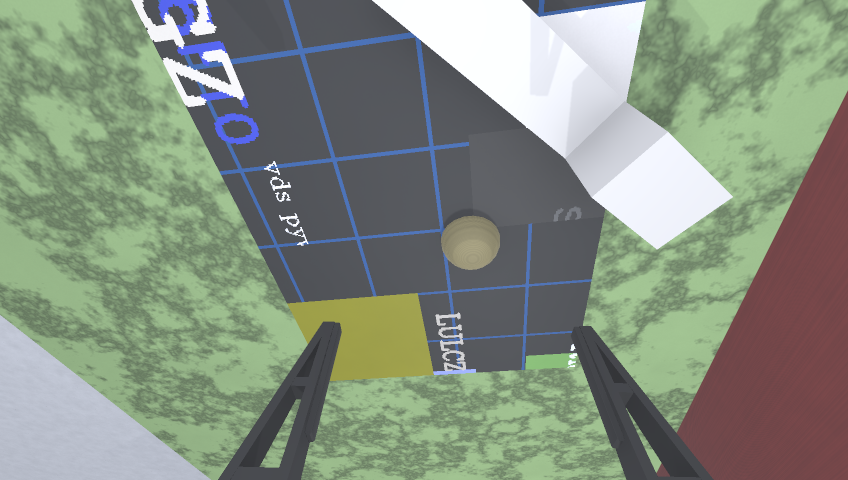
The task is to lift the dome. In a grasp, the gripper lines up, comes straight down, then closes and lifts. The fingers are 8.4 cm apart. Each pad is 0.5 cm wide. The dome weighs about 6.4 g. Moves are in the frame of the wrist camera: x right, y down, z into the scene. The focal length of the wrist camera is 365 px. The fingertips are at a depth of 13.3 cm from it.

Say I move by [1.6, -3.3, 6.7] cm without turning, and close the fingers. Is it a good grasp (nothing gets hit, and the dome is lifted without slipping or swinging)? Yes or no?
No

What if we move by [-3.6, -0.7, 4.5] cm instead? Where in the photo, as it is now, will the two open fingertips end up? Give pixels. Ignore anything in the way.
[288, 289] and [460, 292]

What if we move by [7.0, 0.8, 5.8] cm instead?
[499, 315] and [660, 318]

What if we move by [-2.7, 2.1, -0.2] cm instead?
[265, 385] and [498, 390]

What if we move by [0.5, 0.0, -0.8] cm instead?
[349, 332] and [594, 336]

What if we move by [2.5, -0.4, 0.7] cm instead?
[408, 312] and [628, 315]

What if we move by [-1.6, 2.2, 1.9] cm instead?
[314, 368] and [515, 372]
